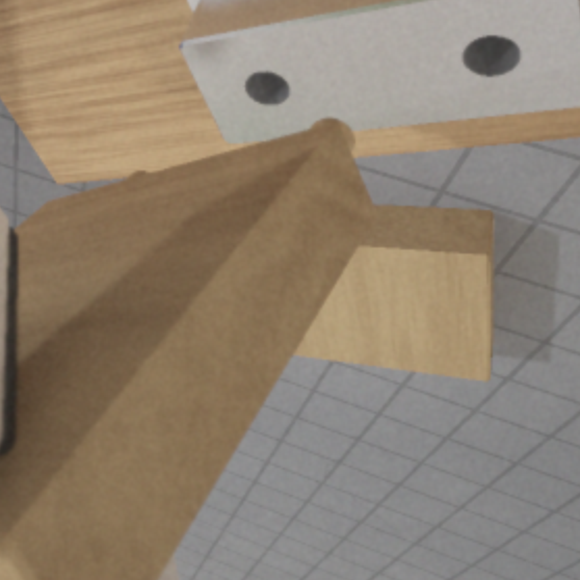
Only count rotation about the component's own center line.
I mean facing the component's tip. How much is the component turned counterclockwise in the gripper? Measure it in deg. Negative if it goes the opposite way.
-11.7
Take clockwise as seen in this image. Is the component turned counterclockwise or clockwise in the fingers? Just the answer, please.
counterclockwise
